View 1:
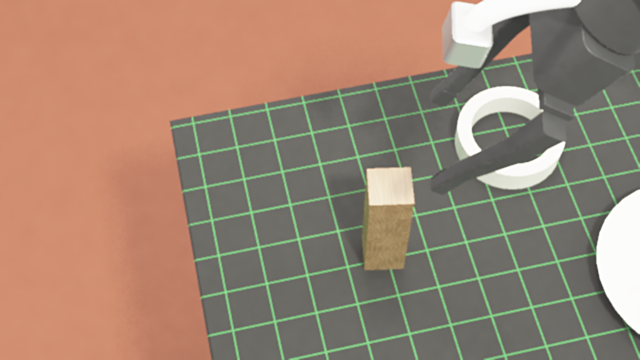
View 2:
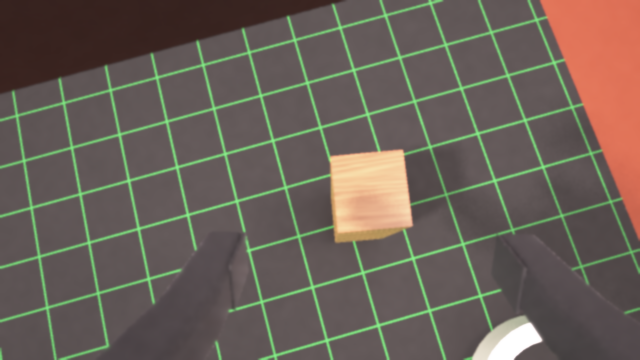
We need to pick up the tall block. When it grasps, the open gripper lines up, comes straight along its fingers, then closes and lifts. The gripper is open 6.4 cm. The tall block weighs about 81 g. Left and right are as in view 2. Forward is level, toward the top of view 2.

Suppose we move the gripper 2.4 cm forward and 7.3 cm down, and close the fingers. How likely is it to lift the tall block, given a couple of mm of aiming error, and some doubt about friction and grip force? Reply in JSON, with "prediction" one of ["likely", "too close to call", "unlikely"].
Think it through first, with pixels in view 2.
Open fingertips: (280, 200) and (427, 201)
Their height above the table: 12.2 cm
Way in: clear.
Between the pads: nothing. They close 0.2 cm short of it.
Answer: {"prediction": "unlikely"}
